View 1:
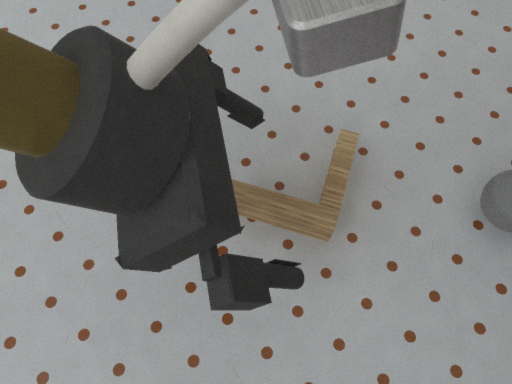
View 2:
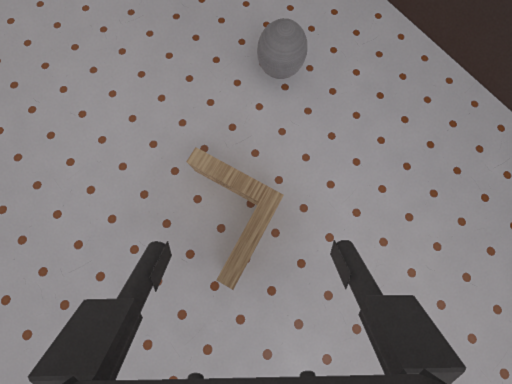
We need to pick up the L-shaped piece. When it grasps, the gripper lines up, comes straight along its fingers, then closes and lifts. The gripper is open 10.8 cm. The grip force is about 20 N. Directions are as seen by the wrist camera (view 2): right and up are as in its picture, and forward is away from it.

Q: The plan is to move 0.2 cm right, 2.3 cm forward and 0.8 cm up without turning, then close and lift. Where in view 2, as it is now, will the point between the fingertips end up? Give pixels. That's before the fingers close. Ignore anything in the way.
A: [255, 229]

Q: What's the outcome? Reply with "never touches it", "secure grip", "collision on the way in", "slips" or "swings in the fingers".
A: slips

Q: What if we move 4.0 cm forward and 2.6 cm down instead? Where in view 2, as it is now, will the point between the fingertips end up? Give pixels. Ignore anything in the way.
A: [252, 265]

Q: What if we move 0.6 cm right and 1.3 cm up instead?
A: [261, 227]

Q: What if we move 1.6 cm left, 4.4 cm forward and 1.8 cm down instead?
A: [234, 255]
